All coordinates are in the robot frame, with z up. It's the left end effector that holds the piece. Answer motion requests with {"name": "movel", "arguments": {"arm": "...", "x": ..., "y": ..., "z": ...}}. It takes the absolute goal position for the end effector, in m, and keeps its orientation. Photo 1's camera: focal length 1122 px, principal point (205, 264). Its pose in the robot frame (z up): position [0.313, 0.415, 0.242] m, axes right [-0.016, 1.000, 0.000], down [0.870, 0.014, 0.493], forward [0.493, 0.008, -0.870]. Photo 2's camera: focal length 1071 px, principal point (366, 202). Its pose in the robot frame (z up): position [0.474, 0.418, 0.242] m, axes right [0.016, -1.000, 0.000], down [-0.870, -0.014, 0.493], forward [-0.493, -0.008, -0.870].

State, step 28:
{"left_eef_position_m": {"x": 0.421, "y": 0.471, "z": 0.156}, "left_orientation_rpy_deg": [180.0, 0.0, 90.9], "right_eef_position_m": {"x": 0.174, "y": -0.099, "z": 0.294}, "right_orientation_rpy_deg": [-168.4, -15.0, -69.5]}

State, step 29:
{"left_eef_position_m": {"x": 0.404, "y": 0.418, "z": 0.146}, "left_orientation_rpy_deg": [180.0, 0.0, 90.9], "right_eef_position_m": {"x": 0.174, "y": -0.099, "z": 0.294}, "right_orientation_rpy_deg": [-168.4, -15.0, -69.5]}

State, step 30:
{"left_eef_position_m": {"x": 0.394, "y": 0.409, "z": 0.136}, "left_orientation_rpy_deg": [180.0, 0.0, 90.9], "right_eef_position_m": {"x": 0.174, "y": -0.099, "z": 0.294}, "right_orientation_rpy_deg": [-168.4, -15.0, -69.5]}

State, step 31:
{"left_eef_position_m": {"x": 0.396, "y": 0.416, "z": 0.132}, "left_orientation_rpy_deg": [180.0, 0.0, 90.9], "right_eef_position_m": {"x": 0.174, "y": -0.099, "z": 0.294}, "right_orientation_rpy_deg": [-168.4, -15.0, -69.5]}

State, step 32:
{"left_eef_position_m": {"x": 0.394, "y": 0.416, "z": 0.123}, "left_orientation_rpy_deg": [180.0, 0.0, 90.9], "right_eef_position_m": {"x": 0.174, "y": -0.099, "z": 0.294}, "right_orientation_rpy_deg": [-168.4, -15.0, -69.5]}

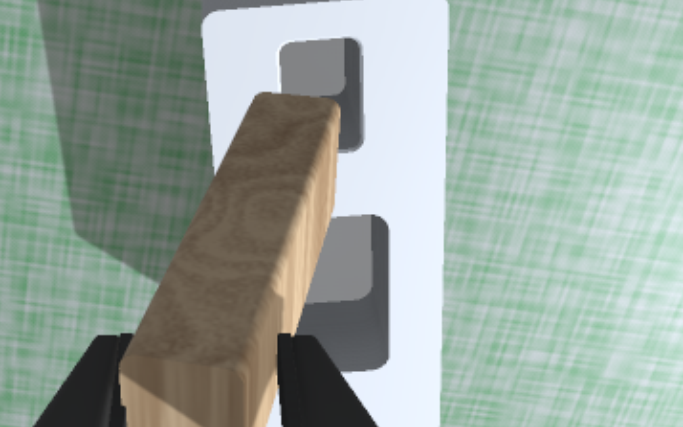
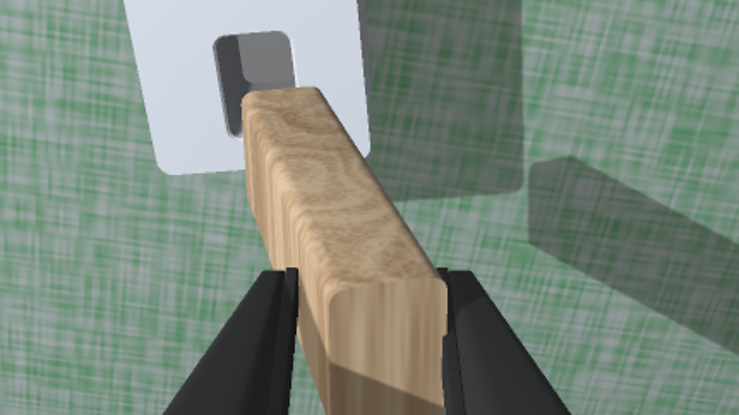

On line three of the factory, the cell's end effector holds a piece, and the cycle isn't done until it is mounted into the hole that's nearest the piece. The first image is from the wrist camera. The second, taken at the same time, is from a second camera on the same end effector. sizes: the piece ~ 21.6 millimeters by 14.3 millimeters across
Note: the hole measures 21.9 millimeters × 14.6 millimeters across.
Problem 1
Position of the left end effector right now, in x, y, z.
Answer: {"x": 0.394, "y": 0.416, "z": 0.123}
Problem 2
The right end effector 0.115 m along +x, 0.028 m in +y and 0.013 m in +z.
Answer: {"name": "movel", "arguments": {"arm": "right", "x": 0.289, "y": -0.071, "z": 0.307}}
